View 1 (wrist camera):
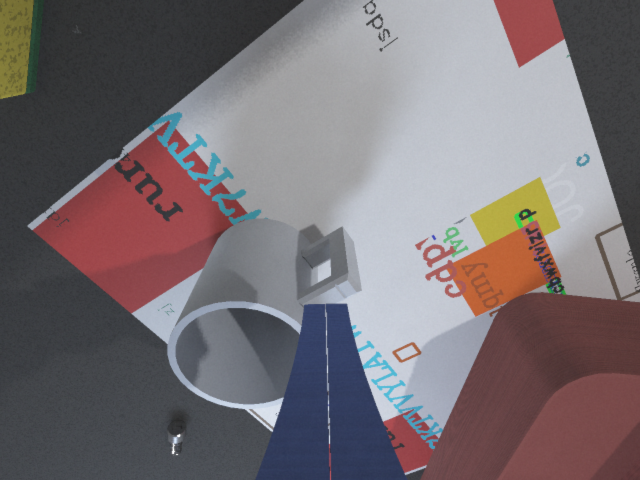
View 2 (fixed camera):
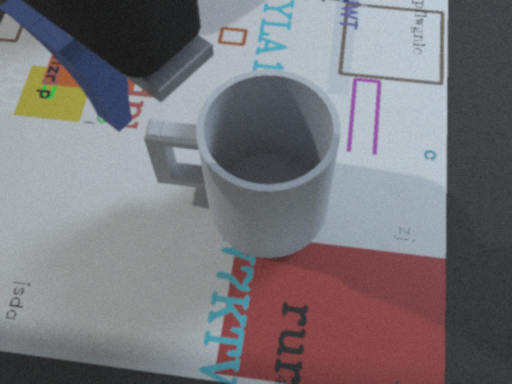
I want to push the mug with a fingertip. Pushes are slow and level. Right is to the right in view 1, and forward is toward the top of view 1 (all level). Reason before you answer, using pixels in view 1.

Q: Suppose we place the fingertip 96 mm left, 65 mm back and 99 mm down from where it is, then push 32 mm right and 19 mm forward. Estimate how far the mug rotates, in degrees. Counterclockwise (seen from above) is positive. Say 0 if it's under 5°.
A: Center of mass: (266, 294)
Path: (170, 290) to (216, 265)
Looking along the push, its line passes 22 mm left of the center of mass.
Pushing on the left turns it clockwise.
Answer: -11
